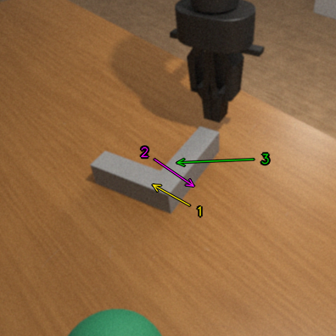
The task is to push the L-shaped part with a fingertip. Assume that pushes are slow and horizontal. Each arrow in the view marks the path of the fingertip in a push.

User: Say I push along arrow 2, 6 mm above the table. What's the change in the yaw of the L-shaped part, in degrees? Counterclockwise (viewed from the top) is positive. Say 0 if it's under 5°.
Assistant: -15
